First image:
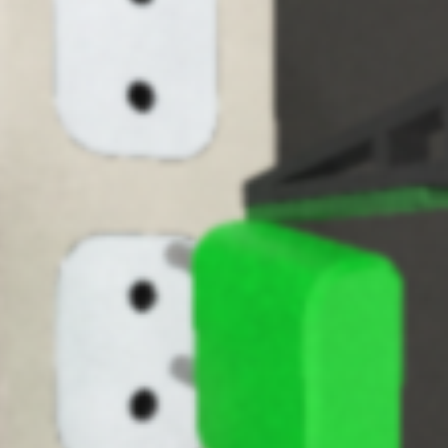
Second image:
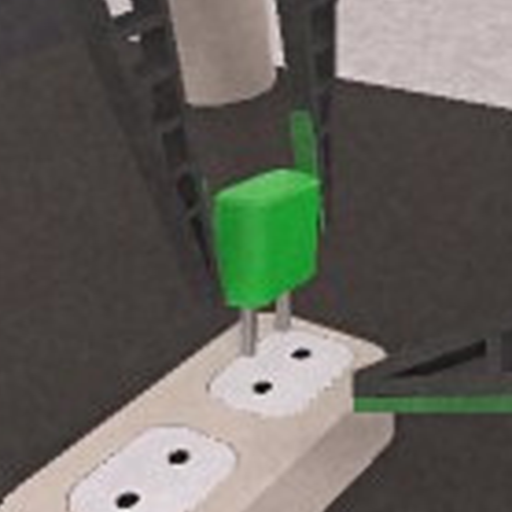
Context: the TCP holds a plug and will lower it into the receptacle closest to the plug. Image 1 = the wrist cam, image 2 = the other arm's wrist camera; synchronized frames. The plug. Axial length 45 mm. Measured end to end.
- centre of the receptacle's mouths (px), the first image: x=143, y=350
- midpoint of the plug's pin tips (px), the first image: x=176, y=310
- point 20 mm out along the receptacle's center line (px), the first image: x=204, y=358
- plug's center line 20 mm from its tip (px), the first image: x=246, y=345
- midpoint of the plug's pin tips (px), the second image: x=266, y=342
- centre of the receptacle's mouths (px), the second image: x=282, y=370
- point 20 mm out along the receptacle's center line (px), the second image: x=274, y=313
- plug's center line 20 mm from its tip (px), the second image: x=267, y=274
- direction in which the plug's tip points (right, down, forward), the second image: [-0.06, 0.90, 0.43]
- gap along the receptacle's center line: 15.3 mm
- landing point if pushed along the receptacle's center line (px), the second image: x=272, y=386
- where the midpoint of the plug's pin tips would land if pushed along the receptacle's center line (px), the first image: x=131, y=307
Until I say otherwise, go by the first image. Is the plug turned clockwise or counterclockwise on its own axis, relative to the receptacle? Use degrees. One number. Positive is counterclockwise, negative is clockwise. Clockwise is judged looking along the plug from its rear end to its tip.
9.6
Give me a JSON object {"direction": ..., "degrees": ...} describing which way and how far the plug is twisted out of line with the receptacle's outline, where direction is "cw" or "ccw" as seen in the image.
{"direction": "ccw", "degrees": 9.6}
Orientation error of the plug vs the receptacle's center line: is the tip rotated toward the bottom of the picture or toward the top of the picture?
up
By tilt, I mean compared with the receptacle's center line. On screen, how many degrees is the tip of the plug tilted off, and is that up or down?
12.7°, up
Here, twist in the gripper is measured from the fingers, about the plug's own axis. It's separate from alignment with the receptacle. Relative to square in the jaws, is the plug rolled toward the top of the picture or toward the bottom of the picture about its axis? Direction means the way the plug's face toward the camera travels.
down
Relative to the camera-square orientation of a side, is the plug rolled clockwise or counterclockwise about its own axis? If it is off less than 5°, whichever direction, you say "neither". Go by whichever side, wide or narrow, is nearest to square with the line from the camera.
counterclockwise
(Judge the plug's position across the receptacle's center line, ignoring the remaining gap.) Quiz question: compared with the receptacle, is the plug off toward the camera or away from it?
Toward it
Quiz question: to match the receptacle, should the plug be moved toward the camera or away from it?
Away from it
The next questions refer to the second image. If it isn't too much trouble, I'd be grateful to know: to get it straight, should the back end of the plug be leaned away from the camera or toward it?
Toward
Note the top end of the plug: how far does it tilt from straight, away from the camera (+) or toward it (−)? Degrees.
9.5°
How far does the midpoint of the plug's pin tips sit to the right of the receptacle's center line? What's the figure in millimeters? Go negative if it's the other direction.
-3.5
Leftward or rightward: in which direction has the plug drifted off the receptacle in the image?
Leftward
